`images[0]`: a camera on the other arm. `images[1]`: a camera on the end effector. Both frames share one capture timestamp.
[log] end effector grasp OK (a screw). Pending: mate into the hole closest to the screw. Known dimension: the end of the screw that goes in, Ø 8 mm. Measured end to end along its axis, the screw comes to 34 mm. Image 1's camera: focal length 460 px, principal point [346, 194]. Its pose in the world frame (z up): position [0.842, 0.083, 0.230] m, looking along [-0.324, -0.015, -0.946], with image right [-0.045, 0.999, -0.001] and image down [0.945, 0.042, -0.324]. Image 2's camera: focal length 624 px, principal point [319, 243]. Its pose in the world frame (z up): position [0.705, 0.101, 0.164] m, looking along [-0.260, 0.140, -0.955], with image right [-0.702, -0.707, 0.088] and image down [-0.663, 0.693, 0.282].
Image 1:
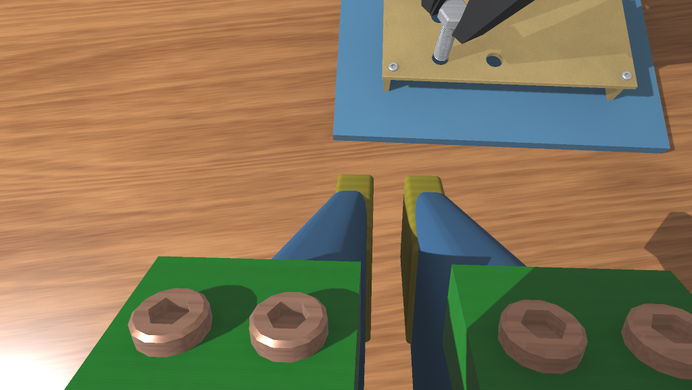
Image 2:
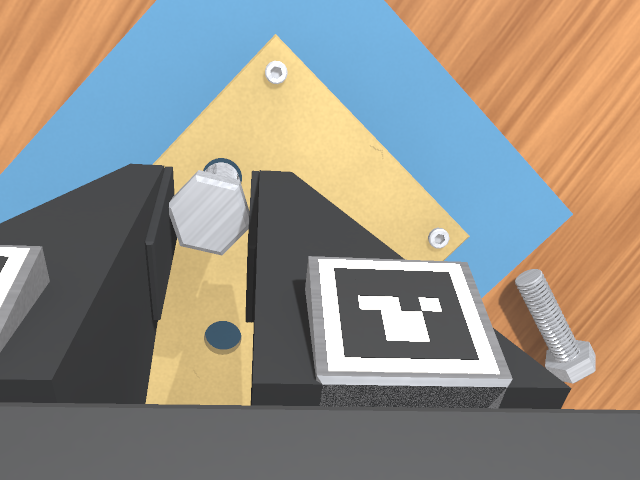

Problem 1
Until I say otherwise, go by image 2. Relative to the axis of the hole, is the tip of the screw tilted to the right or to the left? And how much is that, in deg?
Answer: 0°
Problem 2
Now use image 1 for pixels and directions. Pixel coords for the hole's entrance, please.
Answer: [440, 57]
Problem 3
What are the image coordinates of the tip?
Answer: [441, 54]
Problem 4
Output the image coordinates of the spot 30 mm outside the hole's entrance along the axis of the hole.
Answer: [452, 18]
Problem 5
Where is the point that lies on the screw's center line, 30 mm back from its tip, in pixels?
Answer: [453, 14]
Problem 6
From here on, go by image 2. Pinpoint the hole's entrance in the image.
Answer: [221, 177]
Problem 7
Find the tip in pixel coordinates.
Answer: [221, 179]
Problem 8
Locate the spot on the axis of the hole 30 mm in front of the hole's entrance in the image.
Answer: [211, 209]
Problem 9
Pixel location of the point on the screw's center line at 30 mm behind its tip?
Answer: [210, 212]
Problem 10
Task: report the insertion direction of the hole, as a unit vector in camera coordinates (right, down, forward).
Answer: [-0.09, -0.28, 0.96]
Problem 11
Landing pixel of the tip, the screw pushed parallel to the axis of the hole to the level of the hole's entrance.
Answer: [222, 177]
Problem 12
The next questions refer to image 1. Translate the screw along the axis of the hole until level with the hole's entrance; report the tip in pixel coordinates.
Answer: [440, 57]
